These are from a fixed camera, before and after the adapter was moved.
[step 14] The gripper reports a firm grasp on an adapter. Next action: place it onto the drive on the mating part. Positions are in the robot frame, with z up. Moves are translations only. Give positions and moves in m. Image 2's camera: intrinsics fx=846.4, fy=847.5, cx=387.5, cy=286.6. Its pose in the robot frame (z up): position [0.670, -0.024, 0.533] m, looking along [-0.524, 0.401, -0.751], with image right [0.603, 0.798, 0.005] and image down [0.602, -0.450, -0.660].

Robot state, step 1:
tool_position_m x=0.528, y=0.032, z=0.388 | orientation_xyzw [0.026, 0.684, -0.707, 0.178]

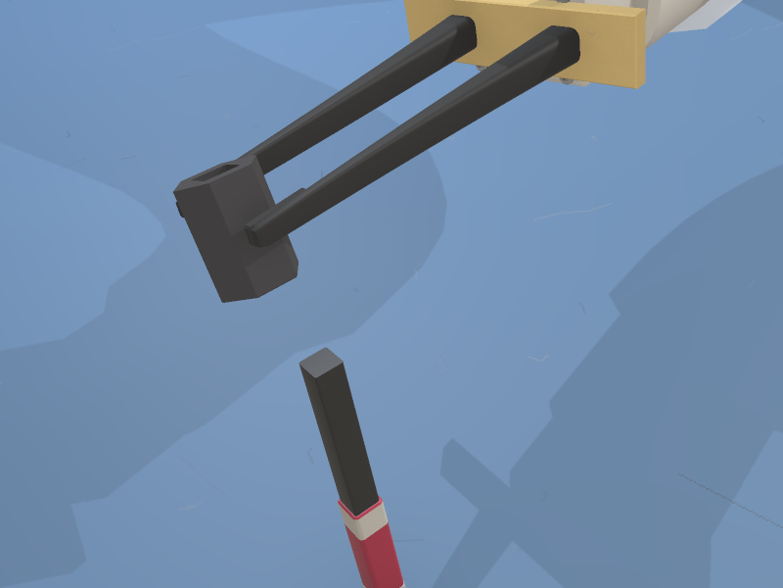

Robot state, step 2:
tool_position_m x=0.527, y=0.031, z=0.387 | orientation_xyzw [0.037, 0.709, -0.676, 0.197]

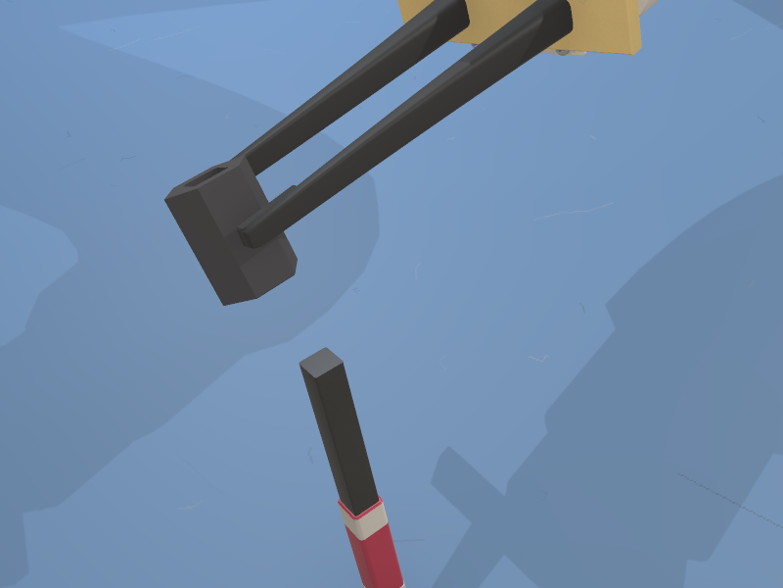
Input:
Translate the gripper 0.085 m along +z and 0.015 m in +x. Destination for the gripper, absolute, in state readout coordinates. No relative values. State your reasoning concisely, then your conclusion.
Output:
Now at x=0.527, y=0.031, z=0.387
Move by x=0.015, y=0.000, z=0.085
x: 0.527 + 0.015 = 0.542
y: 0.031 + 0.000 = 0.031
z: 0.387 + 0.085 = 0.472
Final answer: x=0.542, y=0.031, z=0.472

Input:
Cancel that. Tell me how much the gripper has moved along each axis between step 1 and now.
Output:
x=-0.001, y=-0.001, z=-0.001

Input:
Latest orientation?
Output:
[0.037, 0.709, -0.676, 0.197]
